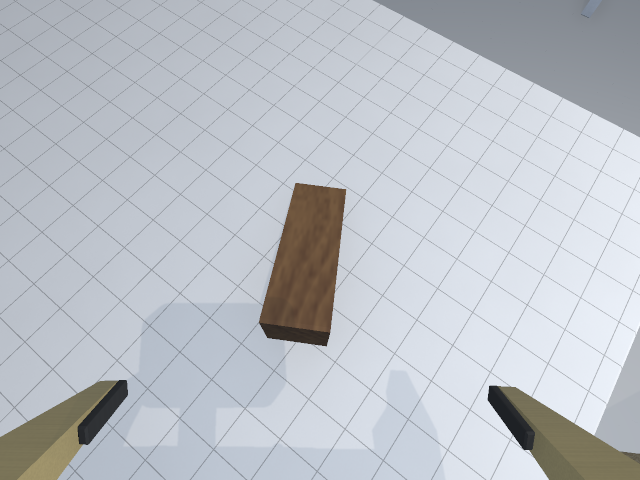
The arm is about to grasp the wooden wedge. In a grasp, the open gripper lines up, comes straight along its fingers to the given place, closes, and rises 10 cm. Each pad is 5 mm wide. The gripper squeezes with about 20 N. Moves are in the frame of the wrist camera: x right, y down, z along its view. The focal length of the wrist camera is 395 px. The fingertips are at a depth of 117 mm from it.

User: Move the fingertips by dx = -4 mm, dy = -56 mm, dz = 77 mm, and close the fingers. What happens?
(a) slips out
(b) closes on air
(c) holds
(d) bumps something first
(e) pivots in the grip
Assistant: b

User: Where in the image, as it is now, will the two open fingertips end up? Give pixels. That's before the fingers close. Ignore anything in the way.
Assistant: (196, 214) and (412, 218)

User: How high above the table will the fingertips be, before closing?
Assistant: 33 mm

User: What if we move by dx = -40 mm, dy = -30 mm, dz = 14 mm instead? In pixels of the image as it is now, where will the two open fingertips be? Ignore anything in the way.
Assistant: (26, 279) and (348, 285)

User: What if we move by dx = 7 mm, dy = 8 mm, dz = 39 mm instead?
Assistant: (193, 370) and (462, 375)

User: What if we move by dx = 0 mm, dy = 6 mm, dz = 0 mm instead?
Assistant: (128, 405) and (487, 410)

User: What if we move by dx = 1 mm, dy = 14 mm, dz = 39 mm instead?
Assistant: (178, 386) and (448, 389)

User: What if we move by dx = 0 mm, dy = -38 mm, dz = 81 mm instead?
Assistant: (207, 250) and (419, 254)
